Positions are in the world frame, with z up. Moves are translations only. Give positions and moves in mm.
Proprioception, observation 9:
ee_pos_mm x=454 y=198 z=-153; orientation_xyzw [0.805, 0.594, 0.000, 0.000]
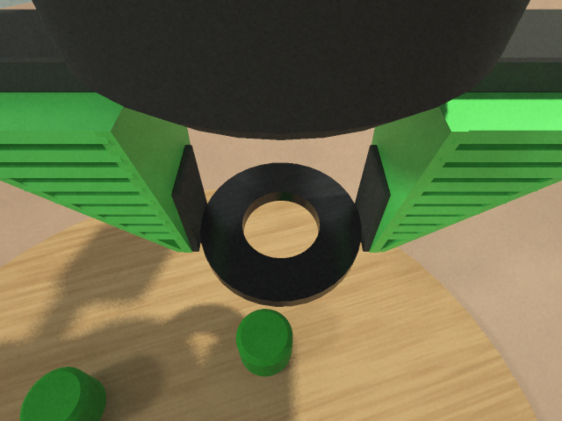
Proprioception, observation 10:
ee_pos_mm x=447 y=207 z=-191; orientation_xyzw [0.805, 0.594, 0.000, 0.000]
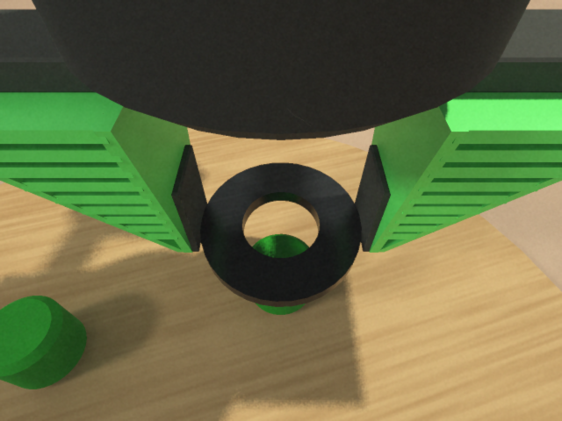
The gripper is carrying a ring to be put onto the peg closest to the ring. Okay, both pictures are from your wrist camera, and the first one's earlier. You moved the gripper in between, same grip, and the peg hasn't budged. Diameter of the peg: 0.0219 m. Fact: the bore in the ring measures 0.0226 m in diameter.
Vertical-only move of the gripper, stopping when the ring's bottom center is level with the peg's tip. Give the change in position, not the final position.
x=0 y=0 z=-6
